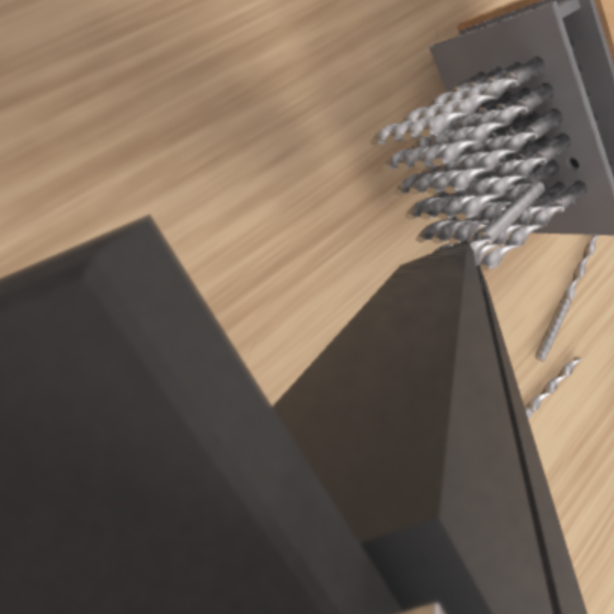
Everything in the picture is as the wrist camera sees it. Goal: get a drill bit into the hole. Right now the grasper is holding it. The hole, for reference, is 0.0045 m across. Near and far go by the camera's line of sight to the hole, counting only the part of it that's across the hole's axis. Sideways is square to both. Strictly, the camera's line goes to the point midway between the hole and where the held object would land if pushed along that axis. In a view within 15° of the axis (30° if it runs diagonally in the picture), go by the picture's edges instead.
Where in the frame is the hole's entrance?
x=572, y=164
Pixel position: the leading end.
x=539, y=186
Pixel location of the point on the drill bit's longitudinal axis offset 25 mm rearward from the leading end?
x=487, y=236
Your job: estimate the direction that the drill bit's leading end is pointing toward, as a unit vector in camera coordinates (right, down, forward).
[0.62, -0.57, 0.53]
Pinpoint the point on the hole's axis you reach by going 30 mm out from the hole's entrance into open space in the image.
x=506, y=215
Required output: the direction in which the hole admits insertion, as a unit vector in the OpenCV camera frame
[0.68, -0.52, 0.51]
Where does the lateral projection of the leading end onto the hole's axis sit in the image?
x=544, y=186
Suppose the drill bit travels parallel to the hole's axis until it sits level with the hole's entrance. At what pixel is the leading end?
x=567, y=164
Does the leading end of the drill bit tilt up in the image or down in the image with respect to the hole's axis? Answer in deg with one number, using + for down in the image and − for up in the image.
-5
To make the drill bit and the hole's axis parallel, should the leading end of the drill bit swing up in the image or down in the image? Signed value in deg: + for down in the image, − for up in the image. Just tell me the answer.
5
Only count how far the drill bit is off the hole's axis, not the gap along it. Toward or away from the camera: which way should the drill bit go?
Toward the camera
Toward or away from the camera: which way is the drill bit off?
Away from the camera
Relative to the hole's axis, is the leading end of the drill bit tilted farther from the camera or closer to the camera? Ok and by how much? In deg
Farther, 2°
